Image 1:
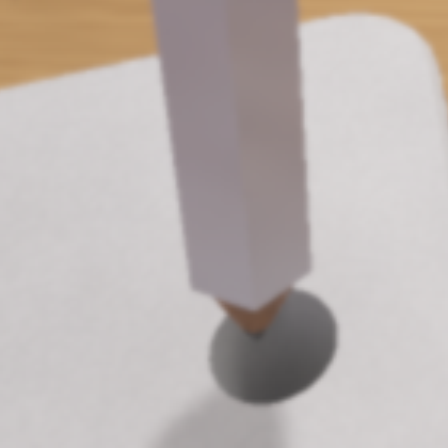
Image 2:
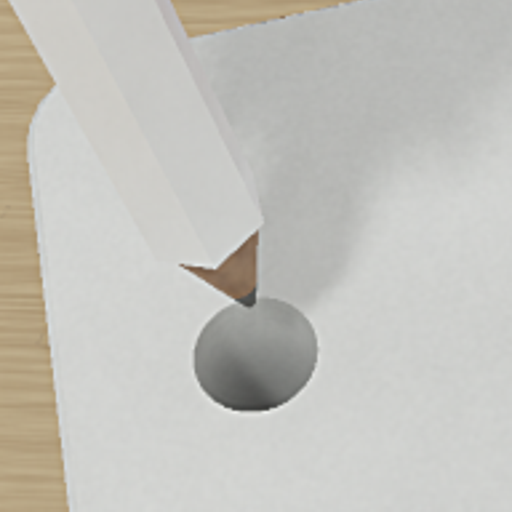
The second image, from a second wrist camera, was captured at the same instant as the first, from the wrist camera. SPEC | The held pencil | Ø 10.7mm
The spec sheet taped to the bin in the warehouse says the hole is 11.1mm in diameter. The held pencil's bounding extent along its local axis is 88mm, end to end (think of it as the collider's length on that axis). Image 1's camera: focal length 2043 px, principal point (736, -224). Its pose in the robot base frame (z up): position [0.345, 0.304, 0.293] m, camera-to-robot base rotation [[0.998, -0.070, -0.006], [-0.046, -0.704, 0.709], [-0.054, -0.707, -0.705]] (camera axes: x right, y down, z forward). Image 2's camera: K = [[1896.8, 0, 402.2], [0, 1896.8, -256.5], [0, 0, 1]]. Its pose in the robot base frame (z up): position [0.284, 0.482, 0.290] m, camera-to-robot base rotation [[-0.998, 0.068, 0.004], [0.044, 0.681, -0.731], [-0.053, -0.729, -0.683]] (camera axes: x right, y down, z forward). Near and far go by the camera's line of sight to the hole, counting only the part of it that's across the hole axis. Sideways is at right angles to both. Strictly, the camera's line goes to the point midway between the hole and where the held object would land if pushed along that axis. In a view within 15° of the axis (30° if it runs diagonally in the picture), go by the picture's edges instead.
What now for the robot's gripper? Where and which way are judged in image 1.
Tilt the held pencil's tail end 8.3° left and 6.0° to the far side, pivoting on its leading end. Move the held pencil 0.9 mm right and 1.7 mm to the far side. Then guide it straight in.
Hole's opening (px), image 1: (273, 345)
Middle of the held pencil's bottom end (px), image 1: (256, 334)
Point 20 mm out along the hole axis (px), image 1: (219, 215)
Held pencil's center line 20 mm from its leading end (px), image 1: (244, 205)
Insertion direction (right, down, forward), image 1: [0.05, 0.71, 0.71]
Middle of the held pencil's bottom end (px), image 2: (250, 302)
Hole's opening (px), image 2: (255, 353)
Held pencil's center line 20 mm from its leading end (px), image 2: (181, 169)
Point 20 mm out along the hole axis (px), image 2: (229, 228)
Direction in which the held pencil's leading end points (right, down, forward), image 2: [0.23, 0.73, 0.65]
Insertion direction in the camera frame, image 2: [0.05, 0.73, 0.68]
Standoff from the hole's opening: 5.2 mm
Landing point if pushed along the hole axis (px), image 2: (256, 333)
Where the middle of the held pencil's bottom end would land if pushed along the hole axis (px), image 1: (270, 366)
